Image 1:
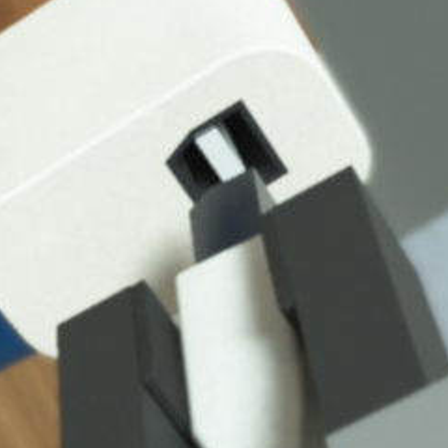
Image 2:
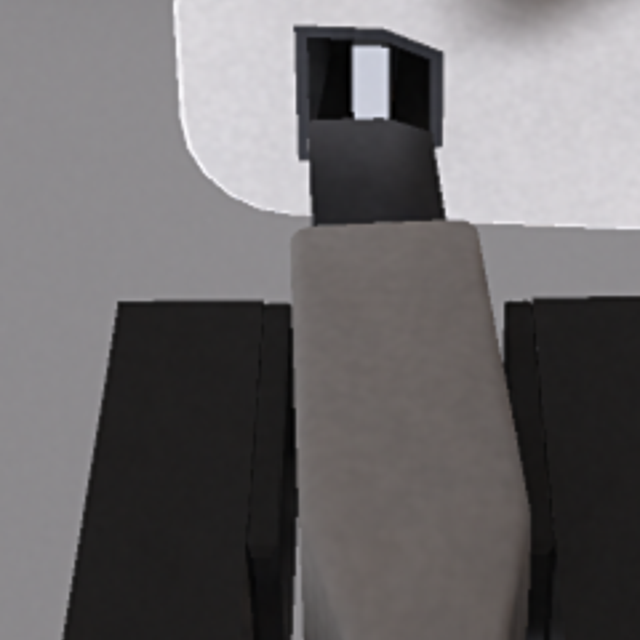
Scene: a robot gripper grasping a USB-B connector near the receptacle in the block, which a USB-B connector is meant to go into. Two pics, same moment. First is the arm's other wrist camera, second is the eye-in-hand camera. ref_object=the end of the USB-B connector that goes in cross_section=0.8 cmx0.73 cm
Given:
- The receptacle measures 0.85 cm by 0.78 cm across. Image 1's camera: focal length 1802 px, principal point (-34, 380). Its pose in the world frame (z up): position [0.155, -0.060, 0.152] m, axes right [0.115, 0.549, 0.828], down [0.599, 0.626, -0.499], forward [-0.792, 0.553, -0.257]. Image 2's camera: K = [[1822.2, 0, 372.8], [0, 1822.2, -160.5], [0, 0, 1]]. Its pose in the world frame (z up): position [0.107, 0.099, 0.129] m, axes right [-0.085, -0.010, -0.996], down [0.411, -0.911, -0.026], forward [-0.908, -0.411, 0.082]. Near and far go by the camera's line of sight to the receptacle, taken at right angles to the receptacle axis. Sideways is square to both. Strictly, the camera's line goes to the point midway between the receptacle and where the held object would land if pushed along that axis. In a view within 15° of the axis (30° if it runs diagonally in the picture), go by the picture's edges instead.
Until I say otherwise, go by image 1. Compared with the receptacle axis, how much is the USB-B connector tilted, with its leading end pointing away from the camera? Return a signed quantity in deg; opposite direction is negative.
-1
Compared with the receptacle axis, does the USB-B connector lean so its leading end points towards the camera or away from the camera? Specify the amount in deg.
1° towards
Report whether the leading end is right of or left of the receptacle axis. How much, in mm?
1 mm left
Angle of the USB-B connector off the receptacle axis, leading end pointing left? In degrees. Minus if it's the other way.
-8
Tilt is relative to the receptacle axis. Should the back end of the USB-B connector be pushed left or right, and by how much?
Right, 8°
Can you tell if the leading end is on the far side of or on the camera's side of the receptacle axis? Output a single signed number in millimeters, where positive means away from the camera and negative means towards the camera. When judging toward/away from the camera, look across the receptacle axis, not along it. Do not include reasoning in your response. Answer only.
0
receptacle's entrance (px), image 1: (223, 161)
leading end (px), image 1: (237, 212)
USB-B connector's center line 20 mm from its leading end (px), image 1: (260, 352)
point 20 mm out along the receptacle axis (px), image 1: (275, 277)
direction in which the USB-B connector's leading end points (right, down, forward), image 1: [0.01, -0.66, 0.75]
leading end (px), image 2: (370, 172)
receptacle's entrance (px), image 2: (369, 96)
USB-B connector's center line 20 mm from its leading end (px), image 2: (395, 409)
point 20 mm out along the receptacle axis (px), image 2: (337, 297)
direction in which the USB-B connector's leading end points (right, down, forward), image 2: [-0.06, -0.42, 0.91]
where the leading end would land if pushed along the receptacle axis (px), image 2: (382, 96)
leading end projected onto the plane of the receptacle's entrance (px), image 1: (216, 166)
